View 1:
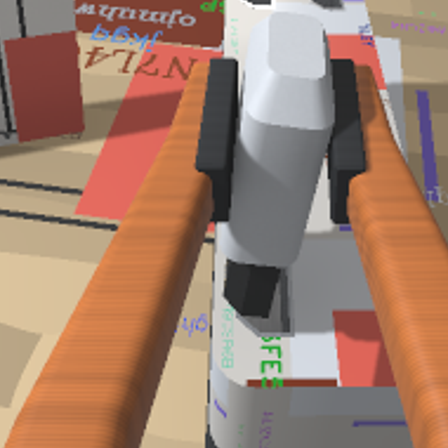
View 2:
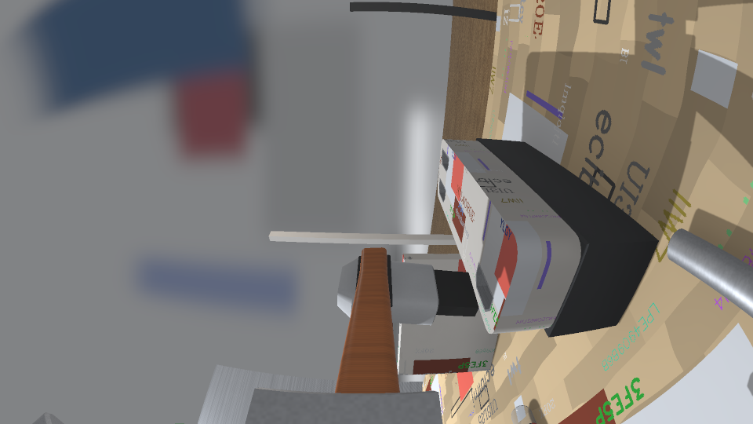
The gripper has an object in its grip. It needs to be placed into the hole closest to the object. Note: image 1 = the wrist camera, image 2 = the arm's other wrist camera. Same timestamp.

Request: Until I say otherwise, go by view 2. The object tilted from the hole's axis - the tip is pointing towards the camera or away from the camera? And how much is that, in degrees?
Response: Away, 3°
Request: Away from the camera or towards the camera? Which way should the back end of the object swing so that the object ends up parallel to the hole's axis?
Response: Away
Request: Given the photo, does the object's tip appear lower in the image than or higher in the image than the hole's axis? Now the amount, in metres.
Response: Lower, 0.0030 m
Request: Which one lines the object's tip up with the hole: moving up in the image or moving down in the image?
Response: Up
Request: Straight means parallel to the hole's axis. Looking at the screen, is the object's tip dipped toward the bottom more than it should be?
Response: Yes
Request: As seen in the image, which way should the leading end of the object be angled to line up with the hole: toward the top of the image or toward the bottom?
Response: top
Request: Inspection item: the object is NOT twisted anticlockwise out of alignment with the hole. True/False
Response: True
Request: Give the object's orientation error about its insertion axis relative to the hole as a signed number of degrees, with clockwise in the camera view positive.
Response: 3°
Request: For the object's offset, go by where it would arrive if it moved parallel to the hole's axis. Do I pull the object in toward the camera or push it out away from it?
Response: Pull it in toward the camera, 2.0 mm.
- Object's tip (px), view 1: (247, 265)
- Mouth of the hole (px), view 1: (264, 278)
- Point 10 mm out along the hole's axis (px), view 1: (266, 247)
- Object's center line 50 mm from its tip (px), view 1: (289, 74)
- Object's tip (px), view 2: (470, 296)
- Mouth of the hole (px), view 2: (483, 289)
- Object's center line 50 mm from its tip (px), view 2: (356, 287)
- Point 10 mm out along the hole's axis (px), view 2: (461, 289)
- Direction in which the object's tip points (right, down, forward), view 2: [0.99, 0.11, 0.02]
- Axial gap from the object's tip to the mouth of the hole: 0.0051 m
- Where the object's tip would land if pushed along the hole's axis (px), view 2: (481, 296)
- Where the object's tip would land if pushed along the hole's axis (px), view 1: (246, 280)
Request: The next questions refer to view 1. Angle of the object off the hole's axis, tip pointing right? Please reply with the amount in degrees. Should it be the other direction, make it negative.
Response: -6
